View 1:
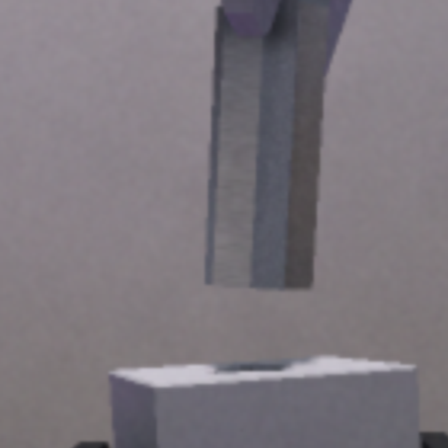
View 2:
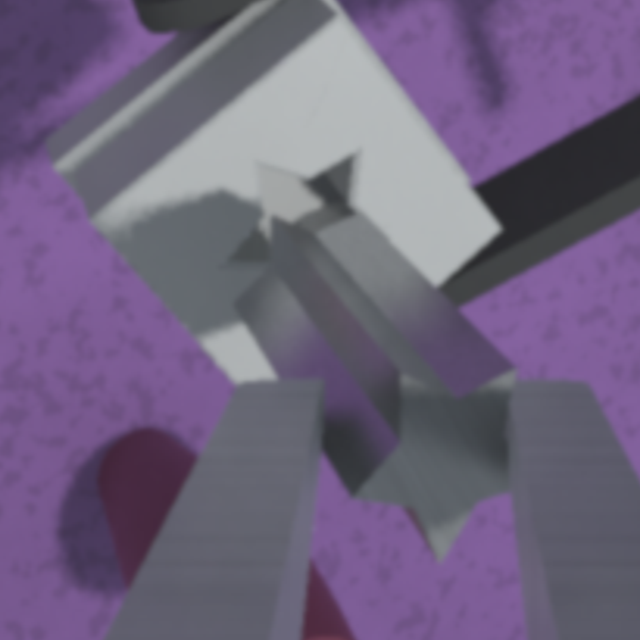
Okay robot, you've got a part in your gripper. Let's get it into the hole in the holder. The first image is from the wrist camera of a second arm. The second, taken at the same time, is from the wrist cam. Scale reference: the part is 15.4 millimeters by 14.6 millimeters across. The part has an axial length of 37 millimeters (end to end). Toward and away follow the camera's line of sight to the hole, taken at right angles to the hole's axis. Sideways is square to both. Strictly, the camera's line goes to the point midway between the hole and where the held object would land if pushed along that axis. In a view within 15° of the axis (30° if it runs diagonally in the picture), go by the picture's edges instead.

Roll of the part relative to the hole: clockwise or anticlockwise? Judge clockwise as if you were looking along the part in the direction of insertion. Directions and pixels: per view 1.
Clockwise
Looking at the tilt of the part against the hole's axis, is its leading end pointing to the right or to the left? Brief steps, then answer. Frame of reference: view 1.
Leading end at (255, 287)
30 mm back along its center line: (266, 61)
If it were straight, that would be at (244, 63)
The difference has a component of 22.5 px to the right
At about 7.46 px/mm, that's 22.5 / 7.46 = 3.0 mm
Its tail end leans asin(3.0 / 30) = 6° that way, so its leading end points to the left
Answer: Left
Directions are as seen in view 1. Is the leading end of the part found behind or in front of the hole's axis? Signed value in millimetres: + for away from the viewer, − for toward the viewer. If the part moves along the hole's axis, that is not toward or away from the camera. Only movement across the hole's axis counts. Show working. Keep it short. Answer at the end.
View 1: leading end at (255, 287), hole at (251, 368)
View 2: leading end at (309, 277), hole at (308, 226)
Let g be the gap along the axis, d the offset away from view 1's camera, and s the offset to the right in view 1
s ≈ 1.0 mm
In view 1 it looks 11.1 mm out along the axis: 1.0 g + 0.06 d = 11.1
In view 2 it looks -2.6 mm across the axis (right is positive): -0.98 d + 0.2 s = -2.6
Solving: g = 10.9 mm, d = 2.9 mm
Answer: 2.9
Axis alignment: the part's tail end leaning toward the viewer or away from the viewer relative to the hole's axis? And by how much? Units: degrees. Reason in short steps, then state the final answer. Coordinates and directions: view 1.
Leading end at (255, 287)
30 mm back along its center line: (266, 61)
If it were straight, that would be at (244, 63)
The difference has a component of 1.8 px toward the viewer
At about 1.63 px/mm, that's 1.8 / 1.63 = 1.1 mm
Its tail end leans asin(1.1 / 30) = 2° that way, so its leading end points away from the viewer
Answer: Toward, 2 deg
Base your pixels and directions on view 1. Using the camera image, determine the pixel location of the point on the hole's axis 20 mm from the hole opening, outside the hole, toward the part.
(244, 219)
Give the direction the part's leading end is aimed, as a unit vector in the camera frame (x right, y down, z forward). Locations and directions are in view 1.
[-0.05, 0.99, 0.16]
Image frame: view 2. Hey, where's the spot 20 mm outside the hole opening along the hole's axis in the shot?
(367, 317)
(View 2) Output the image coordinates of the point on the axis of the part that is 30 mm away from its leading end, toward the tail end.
(415, 412)
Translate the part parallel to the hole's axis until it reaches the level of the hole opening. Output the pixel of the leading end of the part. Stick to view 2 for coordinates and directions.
(280, 230)
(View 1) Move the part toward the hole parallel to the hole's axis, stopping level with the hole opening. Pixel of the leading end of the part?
(259, 366)
